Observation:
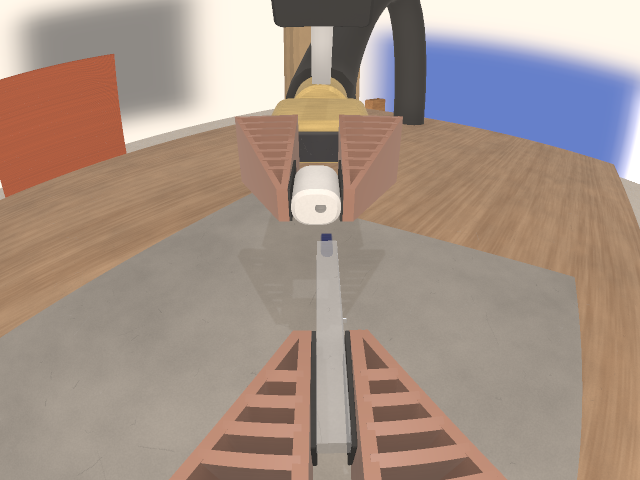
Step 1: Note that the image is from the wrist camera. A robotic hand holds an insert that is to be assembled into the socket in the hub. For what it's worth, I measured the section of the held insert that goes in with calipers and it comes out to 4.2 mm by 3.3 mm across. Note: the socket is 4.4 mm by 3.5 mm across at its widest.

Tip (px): [326, 236]
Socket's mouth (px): [320, 208]
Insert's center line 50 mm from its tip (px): [330, 342]
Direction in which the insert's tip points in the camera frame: [-0.02, -0.52, 0.86]
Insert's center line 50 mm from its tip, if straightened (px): [329, 350]
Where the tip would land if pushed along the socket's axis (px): [325, 219]
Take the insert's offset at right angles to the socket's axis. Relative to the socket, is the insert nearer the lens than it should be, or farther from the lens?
Farther
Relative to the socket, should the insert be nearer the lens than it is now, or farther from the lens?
Nearer
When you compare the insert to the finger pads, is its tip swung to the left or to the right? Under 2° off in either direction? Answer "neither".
neither
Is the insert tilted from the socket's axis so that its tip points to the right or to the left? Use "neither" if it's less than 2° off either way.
neither
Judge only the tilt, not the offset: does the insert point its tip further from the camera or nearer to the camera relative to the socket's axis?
Further
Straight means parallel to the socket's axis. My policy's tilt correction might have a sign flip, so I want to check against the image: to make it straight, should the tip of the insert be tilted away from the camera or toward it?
The tip should be tilted toward the camera.
